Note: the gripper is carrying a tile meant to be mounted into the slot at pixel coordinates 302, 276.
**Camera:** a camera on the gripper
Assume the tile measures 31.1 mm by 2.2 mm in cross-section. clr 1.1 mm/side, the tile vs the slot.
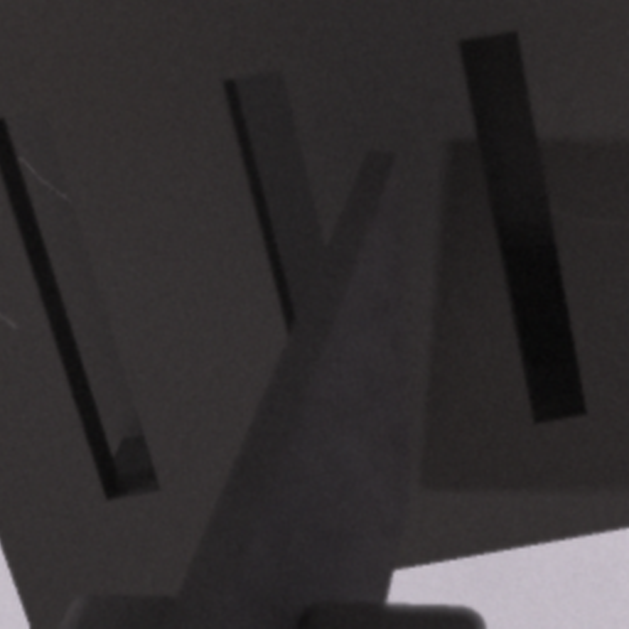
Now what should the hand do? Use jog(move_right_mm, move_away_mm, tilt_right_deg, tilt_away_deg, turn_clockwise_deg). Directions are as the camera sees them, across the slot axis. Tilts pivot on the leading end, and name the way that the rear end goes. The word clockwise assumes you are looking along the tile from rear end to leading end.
jog(-7.4, -2.7, 5, -3, -10)

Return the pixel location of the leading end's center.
(390, 334)

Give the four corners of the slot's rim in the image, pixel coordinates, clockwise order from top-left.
(221, 80), (282, 70), (375, 452), (321, 462)

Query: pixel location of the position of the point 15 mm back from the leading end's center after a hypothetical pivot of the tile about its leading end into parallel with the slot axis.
(370, 465)

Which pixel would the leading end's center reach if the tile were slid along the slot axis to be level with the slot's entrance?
(392, 323)
